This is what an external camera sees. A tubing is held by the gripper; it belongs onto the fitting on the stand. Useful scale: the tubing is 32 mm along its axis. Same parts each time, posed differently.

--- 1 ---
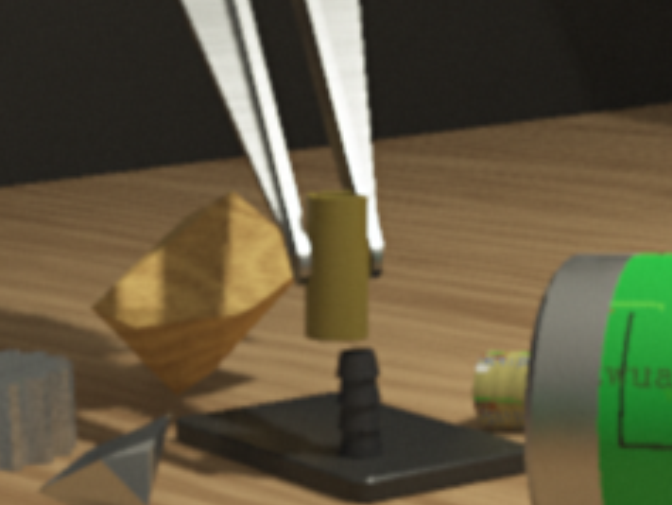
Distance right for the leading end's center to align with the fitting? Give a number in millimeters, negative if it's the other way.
+4
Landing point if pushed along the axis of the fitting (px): (337, 351)

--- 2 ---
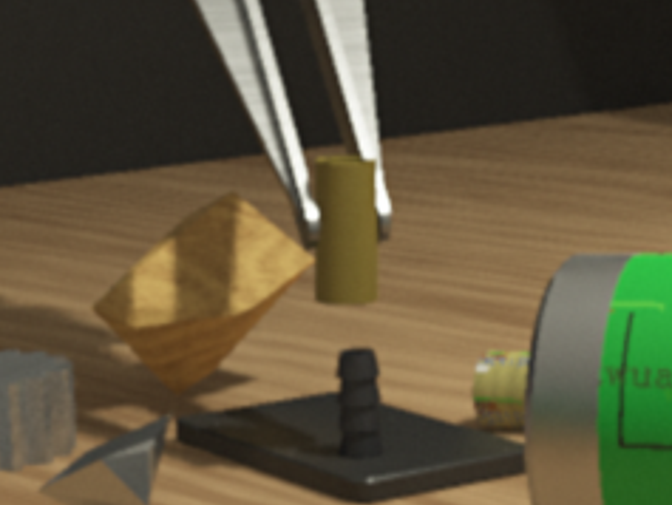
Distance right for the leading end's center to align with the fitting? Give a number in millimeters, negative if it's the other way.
+2
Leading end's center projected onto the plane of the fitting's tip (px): (348, 346)

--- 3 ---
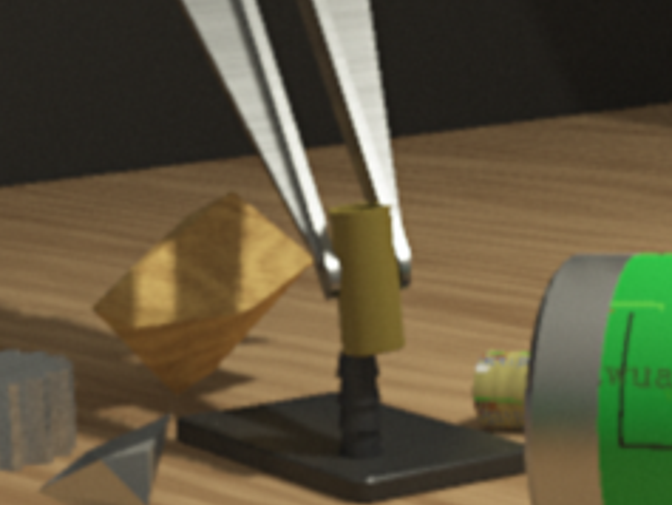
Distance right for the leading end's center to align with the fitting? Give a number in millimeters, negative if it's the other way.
-4
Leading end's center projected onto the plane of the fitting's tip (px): (373, 351)

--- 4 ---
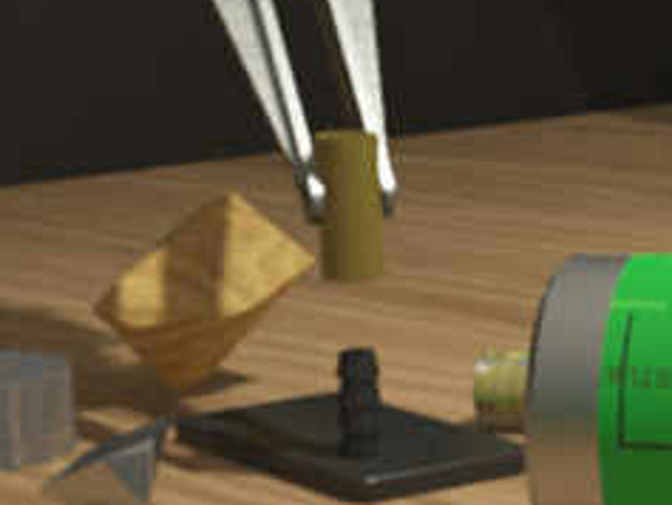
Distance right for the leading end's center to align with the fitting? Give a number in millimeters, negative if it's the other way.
0
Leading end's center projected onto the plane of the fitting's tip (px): (356, 350)

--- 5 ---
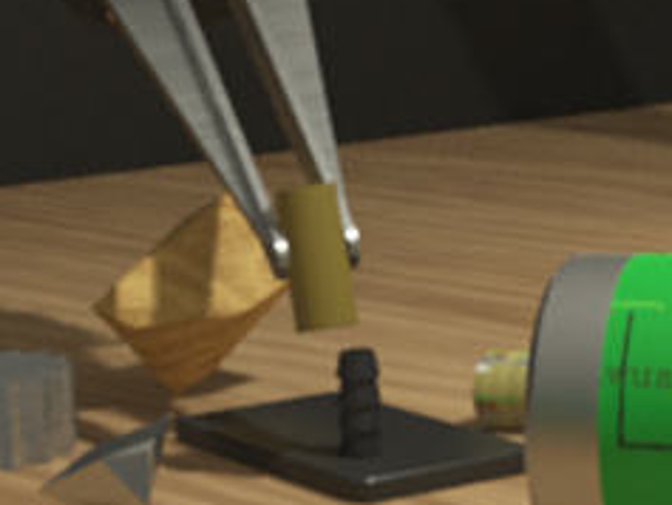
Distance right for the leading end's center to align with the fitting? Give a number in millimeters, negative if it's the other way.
+6
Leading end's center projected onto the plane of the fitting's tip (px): (328, 350)

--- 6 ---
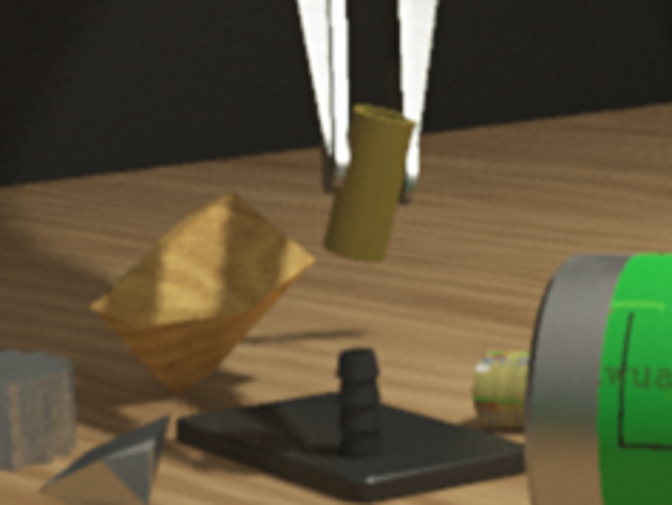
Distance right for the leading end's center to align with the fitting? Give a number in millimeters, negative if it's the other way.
0
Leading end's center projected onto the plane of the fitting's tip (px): (358, 351)
